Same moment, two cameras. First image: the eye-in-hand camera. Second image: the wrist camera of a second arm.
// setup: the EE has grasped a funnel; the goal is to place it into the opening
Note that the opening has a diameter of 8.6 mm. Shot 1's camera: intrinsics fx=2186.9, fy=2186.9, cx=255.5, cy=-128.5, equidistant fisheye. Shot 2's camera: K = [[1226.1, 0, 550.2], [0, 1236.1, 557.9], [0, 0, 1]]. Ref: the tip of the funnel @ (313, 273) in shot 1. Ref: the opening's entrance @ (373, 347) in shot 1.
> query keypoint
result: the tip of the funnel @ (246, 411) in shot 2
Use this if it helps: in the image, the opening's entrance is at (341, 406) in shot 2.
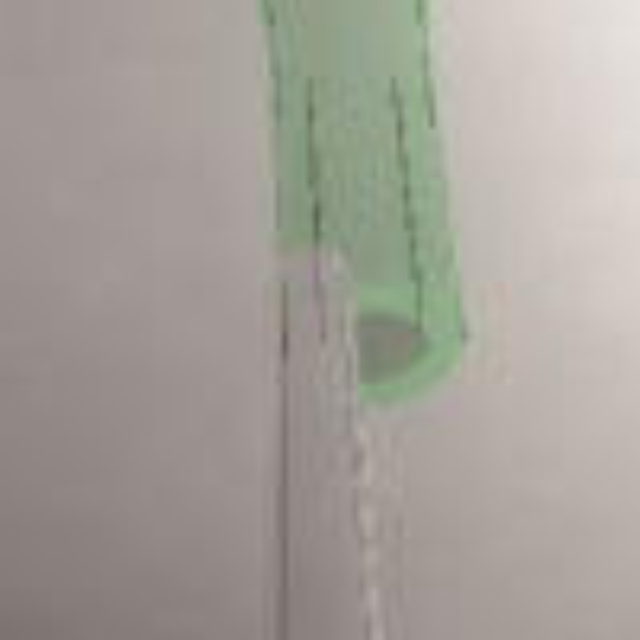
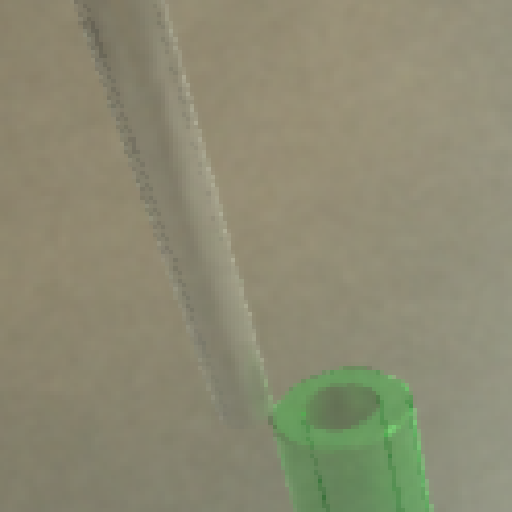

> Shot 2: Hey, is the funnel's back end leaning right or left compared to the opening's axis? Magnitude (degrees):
Left, 1°
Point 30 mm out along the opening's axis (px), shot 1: (395, 636)
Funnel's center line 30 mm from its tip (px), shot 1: (324, 561)
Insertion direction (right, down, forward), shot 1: [-0.02, -0.54, 0.84]
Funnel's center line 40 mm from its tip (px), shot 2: (128, 29)
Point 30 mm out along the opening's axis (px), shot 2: (281, 135)
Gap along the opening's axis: 0.4 mm
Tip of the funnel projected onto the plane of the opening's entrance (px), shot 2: (247, 414)
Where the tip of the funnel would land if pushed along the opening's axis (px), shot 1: (313, 269)
